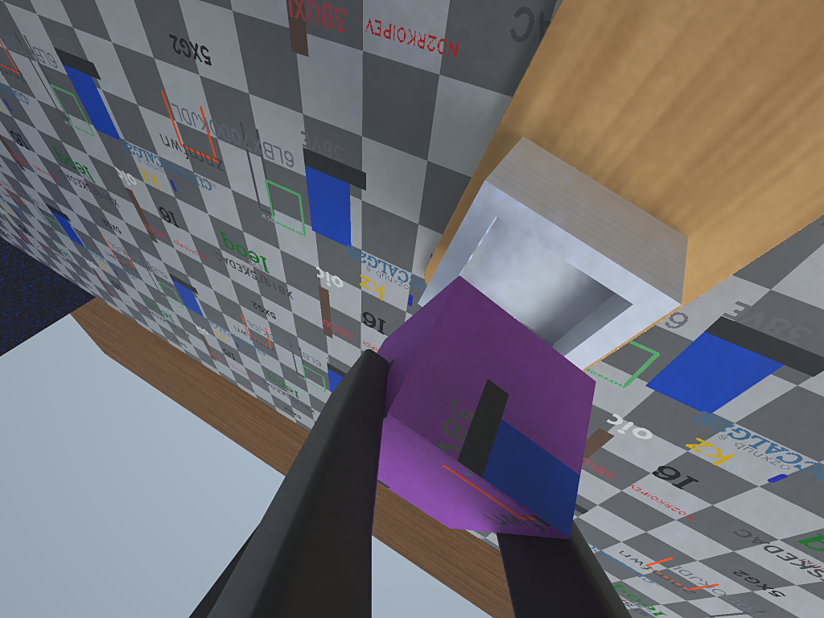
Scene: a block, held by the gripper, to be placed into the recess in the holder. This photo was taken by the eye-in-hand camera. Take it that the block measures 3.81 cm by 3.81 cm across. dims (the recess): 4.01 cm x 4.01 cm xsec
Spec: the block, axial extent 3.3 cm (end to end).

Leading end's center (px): (477, 356)
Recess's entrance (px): (522, 303)
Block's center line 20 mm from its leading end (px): (448, 427)
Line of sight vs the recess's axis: 43 degrees
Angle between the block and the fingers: 42 degrees
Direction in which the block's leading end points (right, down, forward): [0.41, -0.70, 0.58]
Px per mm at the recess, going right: 3.5
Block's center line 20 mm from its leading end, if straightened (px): (442, 421)
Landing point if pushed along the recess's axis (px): (511, 293)
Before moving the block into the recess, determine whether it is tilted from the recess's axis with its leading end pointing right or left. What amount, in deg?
Left, 5 degrees
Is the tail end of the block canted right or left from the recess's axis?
Right
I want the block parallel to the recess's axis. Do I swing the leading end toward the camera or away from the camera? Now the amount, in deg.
Away, 3 degrees
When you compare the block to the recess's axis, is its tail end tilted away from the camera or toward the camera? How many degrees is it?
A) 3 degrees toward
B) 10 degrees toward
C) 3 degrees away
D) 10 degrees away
C
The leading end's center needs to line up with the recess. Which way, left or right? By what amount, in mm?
Right, 4.0 mm
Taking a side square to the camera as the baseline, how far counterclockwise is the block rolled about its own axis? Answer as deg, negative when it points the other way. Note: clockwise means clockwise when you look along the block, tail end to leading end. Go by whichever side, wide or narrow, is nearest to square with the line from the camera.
-25
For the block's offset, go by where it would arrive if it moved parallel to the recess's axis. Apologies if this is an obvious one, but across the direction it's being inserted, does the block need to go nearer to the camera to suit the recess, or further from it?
further
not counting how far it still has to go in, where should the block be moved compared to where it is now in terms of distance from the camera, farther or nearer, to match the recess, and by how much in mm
farther, 1.9 mm
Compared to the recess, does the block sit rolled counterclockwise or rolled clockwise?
Clockwise
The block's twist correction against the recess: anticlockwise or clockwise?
The twist correction is anticlockwise.
